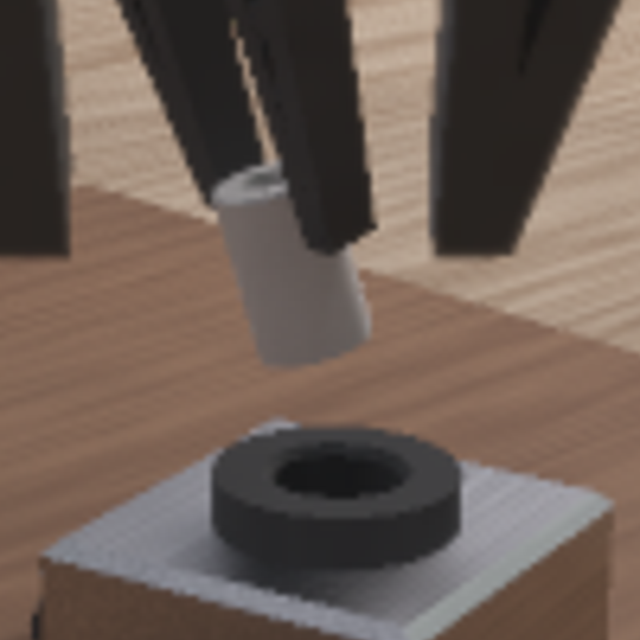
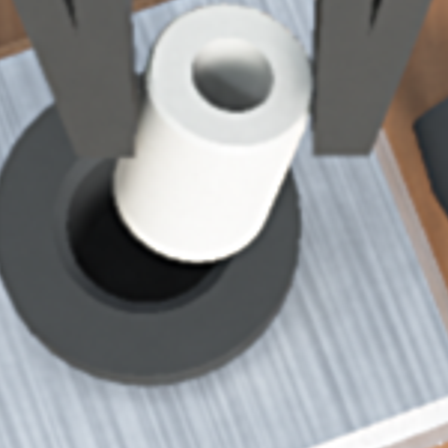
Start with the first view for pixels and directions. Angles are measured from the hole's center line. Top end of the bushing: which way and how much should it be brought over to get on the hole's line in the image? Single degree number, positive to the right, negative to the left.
16°
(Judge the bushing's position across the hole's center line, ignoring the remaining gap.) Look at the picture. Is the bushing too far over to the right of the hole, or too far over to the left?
left
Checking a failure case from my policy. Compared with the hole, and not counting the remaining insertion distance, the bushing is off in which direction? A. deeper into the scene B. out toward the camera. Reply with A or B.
A
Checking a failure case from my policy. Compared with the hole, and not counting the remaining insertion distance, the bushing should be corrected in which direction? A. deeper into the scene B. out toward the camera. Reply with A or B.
B
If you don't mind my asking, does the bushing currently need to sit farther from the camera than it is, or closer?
closer
